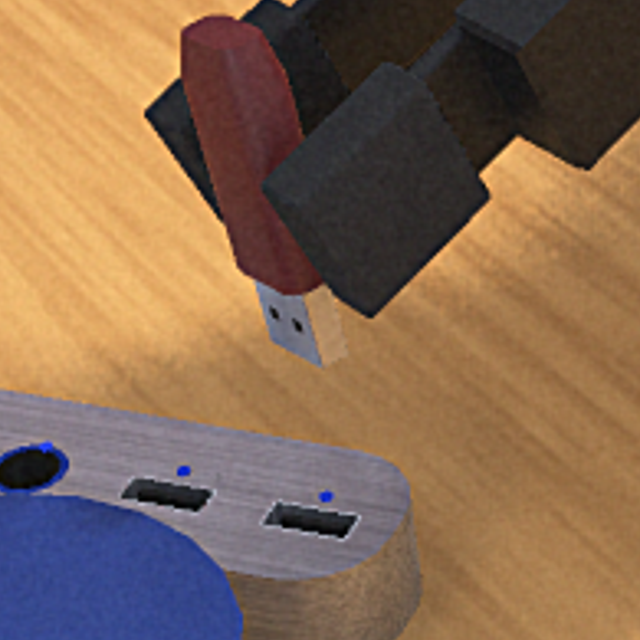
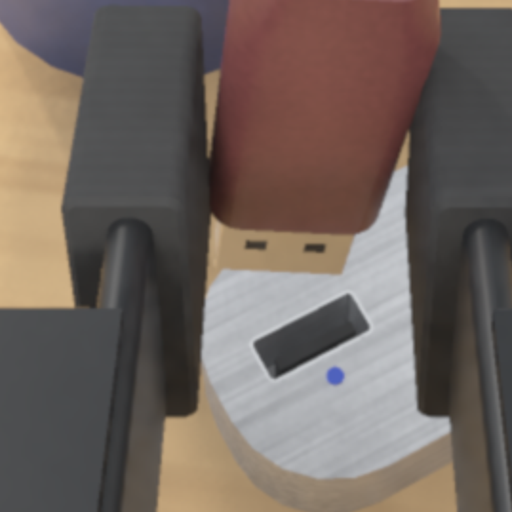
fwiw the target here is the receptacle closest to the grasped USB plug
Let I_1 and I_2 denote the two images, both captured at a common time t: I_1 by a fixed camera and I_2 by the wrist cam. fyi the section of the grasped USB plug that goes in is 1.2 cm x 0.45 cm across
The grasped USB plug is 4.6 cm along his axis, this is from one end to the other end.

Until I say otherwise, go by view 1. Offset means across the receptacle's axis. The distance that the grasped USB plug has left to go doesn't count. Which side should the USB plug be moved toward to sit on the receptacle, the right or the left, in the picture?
left

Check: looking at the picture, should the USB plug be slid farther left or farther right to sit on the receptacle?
Farther left

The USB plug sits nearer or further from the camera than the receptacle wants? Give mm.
Nearer, 2.0 mm.

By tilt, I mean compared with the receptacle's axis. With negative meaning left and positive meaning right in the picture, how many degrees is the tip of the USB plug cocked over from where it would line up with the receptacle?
6°

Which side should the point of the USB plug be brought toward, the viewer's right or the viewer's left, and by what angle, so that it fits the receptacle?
The viewer's left, 6°

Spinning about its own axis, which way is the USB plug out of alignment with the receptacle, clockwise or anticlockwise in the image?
It's out clockwise.

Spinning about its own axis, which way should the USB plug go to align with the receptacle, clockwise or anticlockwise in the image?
It should go anticlockwise.

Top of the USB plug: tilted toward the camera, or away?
Away
